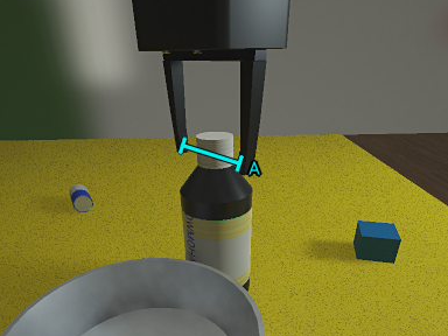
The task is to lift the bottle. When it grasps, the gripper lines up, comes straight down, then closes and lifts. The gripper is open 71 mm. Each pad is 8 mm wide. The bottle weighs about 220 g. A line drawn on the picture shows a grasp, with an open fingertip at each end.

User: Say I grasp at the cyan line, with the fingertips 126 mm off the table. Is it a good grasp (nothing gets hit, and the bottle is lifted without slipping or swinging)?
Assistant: Yes.
